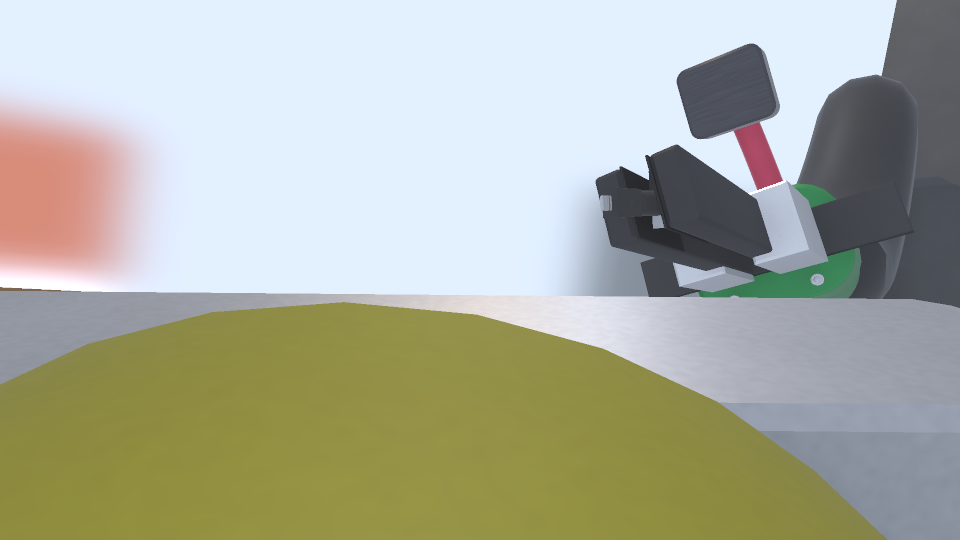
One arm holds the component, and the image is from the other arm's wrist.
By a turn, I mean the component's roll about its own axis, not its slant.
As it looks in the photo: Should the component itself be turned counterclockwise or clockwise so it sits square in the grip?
counterclockwise
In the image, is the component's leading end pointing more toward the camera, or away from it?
toward
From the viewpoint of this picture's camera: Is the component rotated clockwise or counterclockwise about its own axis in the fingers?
clockwise
